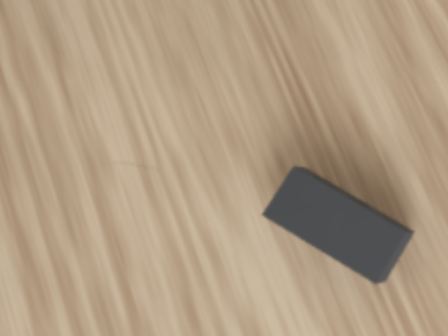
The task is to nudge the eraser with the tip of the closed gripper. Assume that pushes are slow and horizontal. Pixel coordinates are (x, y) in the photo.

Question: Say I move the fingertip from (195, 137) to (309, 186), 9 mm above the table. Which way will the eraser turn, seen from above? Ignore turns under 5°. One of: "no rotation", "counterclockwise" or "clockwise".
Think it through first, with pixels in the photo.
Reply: In the photo, it goes mostly right.
The center of mass is at (339, 223).
The push's line passes above the center of mass.
Pushing right, above the center of mass, turns it clockwise.
Answer: clockwise
